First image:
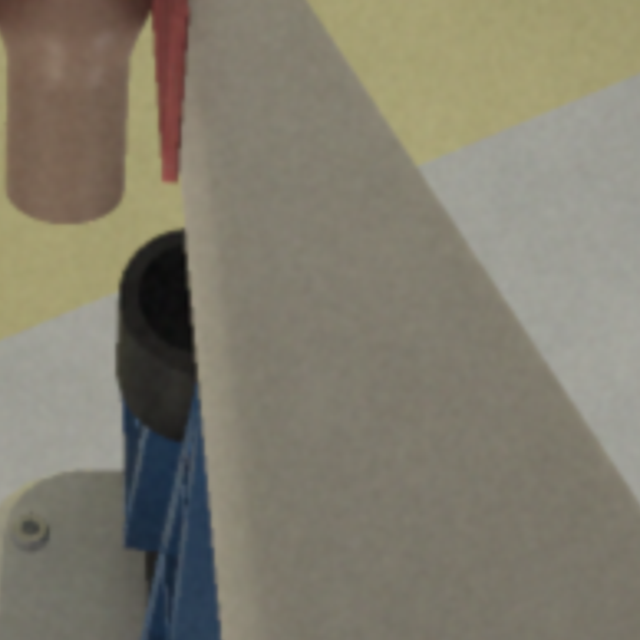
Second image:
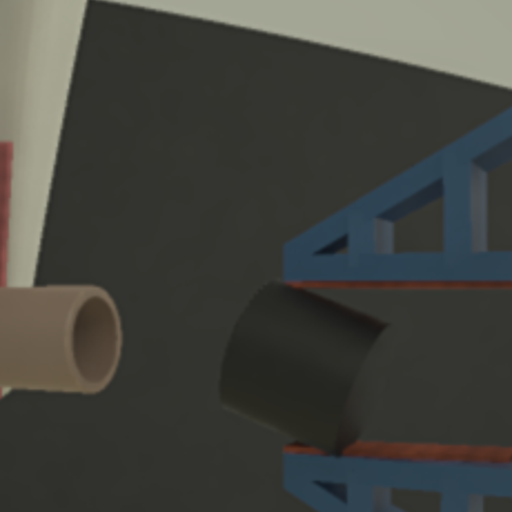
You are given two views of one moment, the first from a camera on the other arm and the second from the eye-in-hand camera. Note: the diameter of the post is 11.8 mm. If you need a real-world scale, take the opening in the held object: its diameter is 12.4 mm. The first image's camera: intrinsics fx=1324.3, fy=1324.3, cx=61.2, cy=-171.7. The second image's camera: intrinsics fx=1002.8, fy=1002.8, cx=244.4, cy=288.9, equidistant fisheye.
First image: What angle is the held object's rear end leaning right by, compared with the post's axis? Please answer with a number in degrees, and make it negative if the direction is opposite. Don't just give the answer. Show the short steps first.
Leading end at (198, 296)
10 mm back along its center line: (193, 346)
If it were straight, that would be at (193, 374)
The difference has a component of 0.0 px right
At about 9.49 px/mm, that's 0.0 / 9.49 = 0.0 mm
Its rear end leans asin(0.0 / 10) = 0° that way
Answer: 0
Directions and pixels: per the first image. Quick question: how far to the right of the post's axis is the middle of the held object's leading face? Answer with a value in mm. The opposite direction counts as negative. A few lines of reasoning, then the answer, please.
Leading end at (198, 296), post at (64, 189)
Gap along the axis ≈ 12.9 mm
Pushed straight on, it lands at (206, 189)
Its miss has a component of 141.1 px right
Scale that way ≈ 10.15 px/mm
Offset = 141.1 / 10.15 = 13.9 mm
Answer: 13.9
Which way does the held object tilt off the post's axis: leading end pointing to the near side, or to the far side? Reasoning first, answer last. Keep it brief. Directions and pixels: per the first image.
Leading end at (198, 296)
10 mm back along its center line: (193, 346)
If it were straight, that would be at (193, 374)
The difference has a component of 23.4 px to the far side
At about 6.73 px/mm, that's 23.4 / 6.73 = 3.5 mm
Its rear end leans asin(3.5 / 10) = 20° that way, so its leading end points to the near side
Answer: Near side
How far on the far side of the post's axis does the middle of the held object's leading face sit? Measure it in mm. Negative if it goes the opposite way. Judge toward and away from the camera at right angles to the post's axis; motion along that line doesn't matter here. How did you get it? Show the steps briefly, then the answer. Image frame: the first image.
The first image: leading end at (198, 296), post at (64, 189)
The second image: leading end at (252, 344), post at (95, 339)
Let g be the gap along the axis, d the offset away from the first image's camera, and s the offset to the right in the first image
s ≈ 13.9 mm
In the first image it looks 10.2 mm out along the axis: 0.82 g - 0.57 d + 0.04 s = 10.2
In the second image it looks 0.0 mm across the axis (down is positive): 0.99 d - 0.11 s = 0.0
Solving: g = 12.8 mm, d = 1.5 mm
Answer: 1.5
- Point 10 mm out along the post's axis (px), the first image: (62, 273)
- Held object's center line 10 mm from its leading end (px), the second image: (328, 376)
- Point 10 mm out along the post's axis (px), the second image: (176, 341)
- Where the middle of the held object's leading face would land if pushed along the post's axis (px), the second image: (154, 341)
